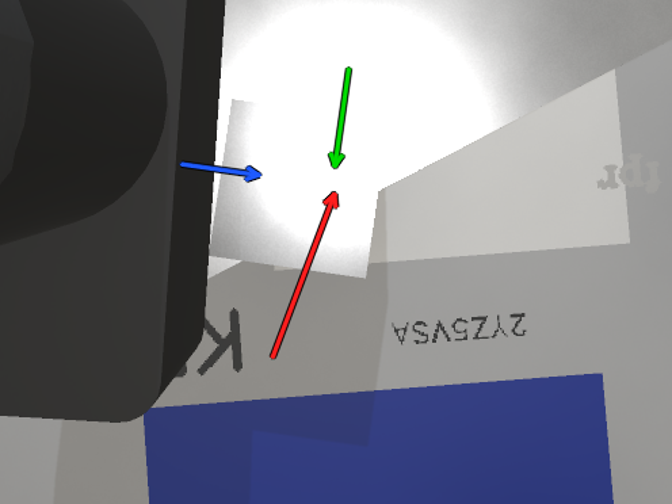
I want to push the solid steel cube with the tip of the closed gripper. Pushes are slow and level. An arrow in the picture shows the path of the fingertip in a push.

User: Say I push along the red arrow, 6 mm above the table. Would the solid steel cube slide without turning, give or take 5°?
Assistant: No.
